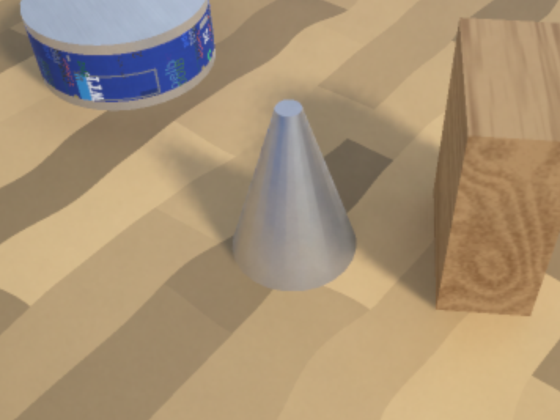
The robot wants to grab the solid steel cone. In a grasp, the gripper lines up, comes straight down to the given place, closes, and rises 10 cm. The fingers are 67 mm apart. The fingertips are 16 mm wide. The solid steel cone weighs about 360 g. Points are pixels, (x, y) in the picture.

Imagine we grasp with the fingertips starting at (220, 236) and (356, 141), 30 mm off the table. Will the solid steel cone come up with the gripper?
Yes
